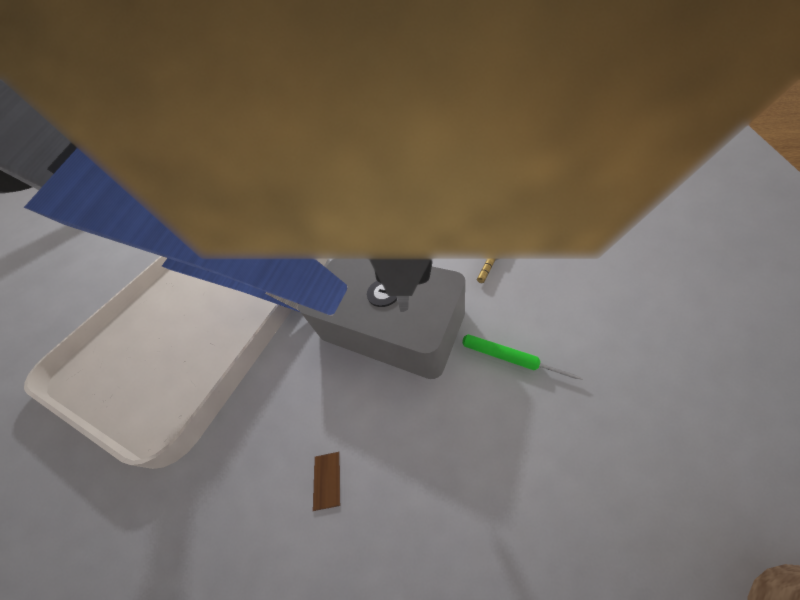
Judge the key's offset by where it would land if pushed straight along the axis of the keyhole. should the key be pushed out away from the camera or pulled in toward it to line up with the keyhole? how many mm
pushed out away from the camera, 27.7 mm
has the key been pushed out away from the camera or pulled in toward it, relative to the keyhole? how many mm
pulled in toward the camera, 27.7 mm
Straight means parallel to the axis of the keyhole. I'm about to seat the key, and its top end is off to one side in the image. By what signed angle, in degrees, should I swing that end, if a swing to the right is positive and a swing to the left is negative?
-6.0°
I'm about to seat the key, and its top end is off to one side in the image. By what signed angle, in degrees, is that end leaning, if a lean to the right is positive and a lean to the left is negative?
6.0°
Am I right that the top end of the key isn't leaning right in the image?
No
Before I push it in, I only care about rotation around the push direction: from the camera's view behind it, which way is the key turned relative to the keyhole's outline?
Counterclockwise
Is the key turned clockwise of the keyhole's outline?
No.
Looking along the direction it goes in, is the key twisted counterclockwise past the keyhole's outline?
Yes.
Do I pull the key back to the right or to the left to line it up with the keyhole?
left
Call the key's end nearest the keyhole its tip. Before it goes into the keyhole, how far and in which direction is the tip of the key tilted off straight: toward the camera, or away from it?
14.6° away from the camera
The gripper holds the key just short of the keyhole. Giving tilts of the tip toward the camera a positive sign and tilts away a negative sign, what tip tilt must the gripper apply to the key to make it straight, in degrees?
+14.6°
